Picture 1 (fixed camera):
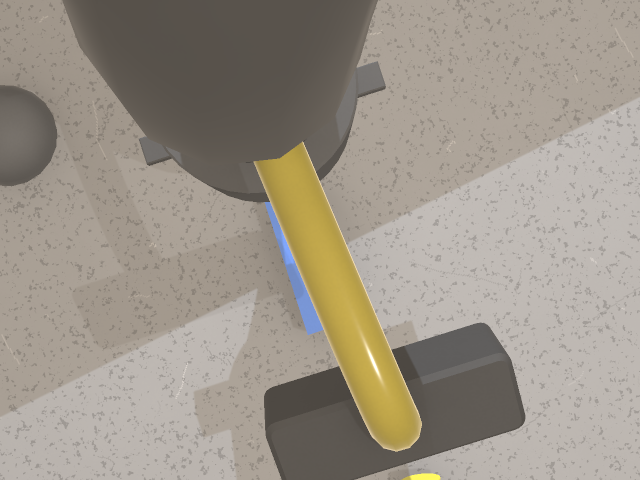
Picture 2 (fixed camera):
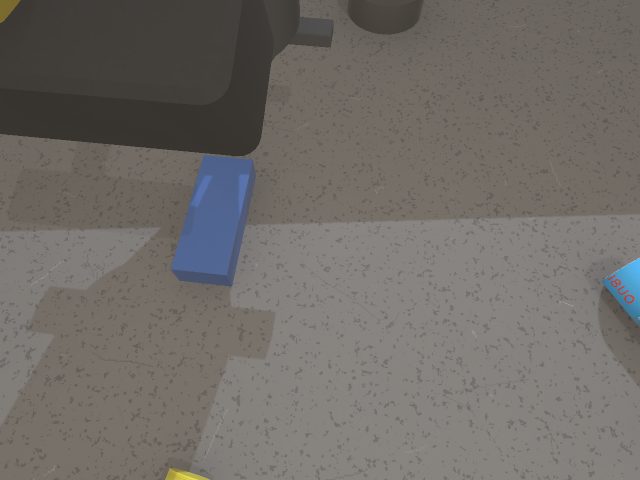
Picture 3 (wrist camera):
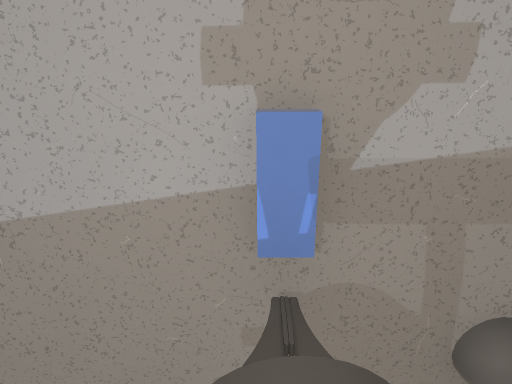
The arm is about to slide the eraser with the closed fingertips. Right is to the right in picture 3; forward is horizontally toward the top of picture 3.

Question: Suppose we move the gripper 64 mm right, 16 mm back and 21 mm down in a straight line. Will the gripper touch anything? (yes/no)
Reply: yes
